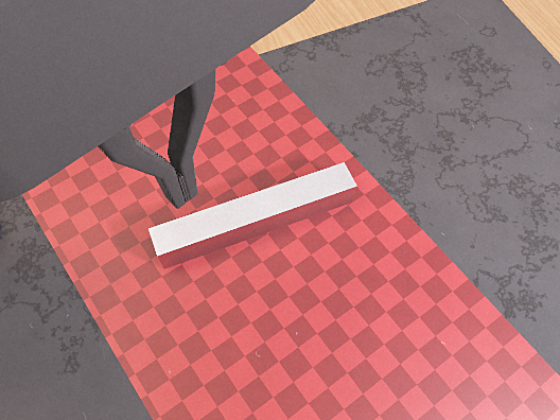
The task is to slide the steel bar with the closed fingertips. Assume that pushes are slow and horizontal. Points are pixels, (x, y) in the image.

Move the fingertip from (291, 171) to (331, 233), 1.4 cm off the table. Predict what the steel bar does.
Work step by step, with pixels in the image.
In the image, it goes mostly down.
The center of mass is at (255, 214).
The push's line passes right of the center of mass.
Pushing down, right of the center of mass, turns it clockwise.
Answer: It slides, and turns clockwise by about 30° (seen from above).
